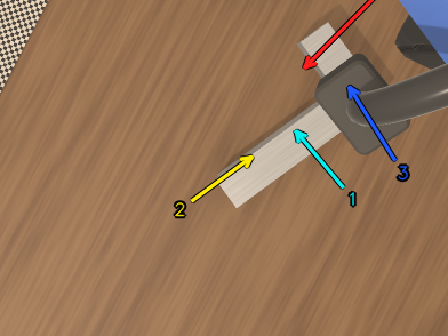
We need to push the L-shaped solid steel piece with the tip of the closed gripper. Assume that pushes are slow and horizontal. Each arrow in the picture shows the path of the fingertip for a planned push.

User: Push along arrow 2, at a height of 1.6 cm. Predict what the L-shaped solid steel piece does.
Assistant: It slides along with almost no turn.
